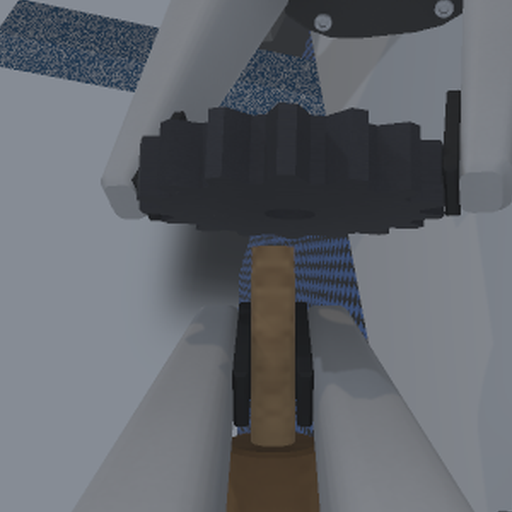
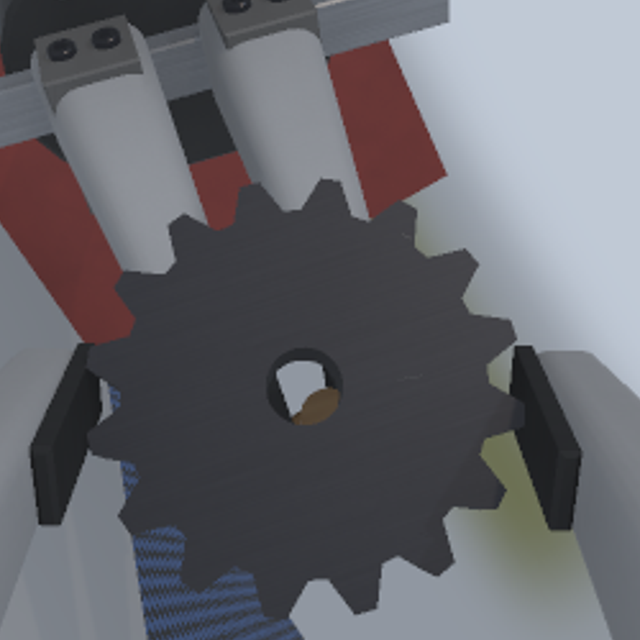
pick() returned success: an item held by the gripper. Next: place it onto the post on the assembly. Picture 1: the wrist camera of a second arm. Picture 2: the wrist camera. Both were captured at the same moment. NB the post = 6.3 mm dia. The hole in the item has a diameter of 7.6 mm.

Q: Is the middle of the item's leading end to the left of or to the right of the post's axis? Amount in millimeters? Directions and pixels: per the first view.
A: 2 mm right
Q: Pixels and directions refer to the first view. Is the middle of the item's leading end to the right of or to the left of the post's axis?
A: right
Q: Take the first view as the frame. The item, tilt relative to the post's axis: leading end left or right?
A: left
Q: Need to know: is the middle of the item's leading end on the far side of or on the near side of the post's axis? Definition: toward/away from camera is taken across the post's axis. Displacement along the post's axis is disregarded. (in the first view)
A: near side
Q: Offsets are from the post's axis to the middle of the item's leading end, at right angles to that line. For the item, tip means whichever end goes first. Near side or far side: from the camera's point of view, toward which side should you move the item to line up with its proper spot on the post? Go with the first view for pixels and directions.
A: Far side
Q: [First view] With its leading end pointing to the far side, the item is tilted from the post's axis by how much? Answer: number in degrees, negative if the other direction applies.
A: -5
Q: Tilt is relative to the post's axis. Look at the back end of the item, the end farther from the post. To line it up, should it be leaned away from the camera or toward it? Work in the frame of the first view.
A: Toward it
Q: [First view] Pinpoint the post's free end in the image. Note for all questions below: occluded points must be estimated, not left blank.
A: (273, 247)
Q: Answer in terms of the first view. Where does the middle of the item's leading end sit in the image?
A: (289, 214)
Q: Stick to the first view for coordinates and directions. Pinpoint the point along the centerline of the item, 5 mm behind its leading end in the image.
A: (290, 180)
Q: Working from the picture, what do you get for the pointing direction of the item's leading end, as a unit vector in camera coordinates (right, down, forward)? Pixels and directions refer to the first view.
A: [-0.03, 0.98, -0.19]
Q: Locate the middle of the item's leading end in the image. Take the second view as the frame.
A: (303, 396)
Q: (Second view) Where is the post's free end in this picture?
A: (329, 416)
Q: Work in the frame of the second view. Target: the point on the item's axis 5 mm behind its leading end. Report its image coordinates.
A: (303, 390)
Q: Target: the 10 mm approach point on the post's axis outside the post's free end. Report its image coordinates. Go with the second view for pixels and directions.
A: (333, 396)
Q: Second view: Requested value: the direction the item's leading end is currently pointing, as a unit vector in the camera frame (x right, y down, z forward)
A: [0.01, 0.26, 0.97]
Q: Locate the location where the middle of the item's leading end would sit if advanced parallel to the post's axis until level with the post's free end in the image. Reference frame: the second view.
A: (302, 404)
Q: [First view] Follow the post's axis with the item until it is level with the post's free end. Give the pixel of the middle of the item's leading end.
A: (289, 246)
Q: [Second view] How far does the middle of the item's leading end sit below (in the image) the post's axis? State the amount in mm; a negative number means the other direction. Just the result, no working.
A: -1
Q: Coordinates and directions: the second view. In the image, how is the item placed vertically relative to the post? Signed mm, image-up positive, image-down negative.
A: +1 mm
